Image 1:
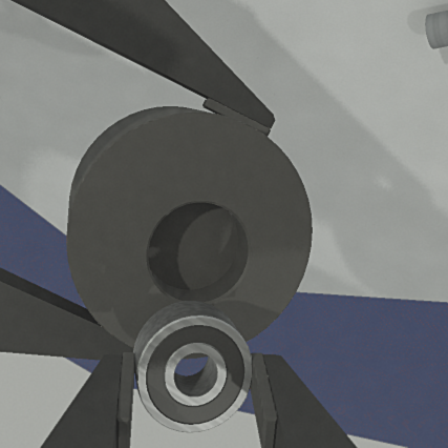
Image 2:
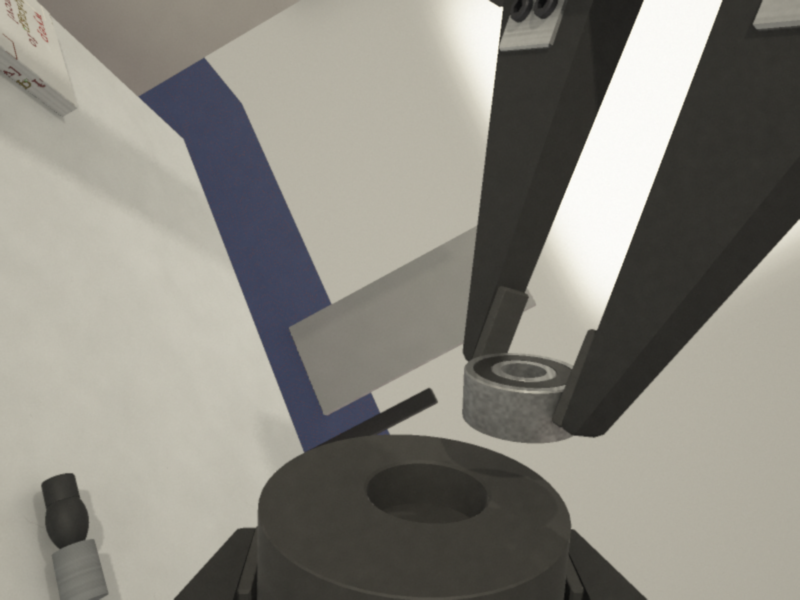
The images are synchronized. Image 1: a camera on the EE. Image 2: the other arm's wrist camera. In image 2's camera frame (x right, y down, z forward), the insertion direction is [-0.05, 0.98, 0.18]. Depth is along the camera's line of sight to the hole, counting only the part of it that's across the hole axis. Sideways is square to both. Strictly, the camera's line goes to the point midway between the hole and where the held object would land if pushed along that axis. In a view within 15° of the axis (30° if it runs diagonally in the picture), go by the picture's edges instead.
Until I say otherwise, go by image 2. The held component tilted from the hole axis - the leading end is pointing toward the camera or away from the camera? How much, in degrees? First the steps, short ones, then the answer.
If it were straight, the held component would be seen about 69° from end-on
It's seen about 67° from end-on
Its tail end leans 69 - 67 = 2° toward the camera, so its leading end points away from the camera
Final answer: Away, 2°
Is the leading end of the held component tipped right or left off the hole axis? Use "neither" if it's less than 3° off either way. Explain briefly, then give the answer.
Leading end at [520, 417]
10 mm back along its center line: [523, 369]
If it were straight, that would be at [524, 368]
The difference has a component of 1.3 px left
At about 5.26 px/mm, that's 1.3 / 5.26 = 0.2 mm
Its tail end leans asin(0.2 / 10) = 1° that way, so its leading end points right
Final answer: neither
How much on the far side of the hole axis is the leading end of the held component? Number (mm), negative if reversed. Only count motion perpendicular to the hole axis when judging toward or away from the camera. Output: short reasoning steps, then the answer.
Image 2: leading end at [520, 417], hole at [427, 488]
Image 1: leading end at [187, 355], hole at [199, 253]
Let g be the gap along the axis, d the offset away from image 2's camera, and s the offset to the right in image 2
s ≈ 17.0 mm
In image 2 it looks 14.8 mm out along the axis: 0.88 g + 0.47 d - 0.04 s = 14.8
In image 1 it looks 15.4 mm out along the axis: 0.33 g + 0.9 d + 0.27 s = 15.4
Solving: g = 13.9 mm, d = 6.9 mm
Final answer: +6.9
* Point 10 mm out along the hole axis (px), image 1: [208, 266]
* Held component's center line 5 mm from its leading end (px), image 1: [191, 364]
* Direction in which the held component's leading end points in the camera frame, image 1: [-0.17, -0.04, 0.98]
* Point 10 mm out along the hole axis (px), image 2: [430, 440]
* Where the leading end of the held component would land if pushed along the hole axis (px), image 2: [514, 482]
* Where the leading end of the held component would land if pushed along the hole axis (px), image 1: [177, 329]
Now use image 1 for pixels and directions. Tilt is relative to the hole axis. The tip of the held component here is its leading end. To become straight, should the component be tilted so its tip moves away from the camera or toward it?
It should be tilted so its tip moves toward the camera.
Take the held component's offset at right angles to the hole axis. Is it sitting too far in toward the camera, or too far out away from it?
Too far out away from it
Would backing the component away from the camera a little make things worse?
Yes
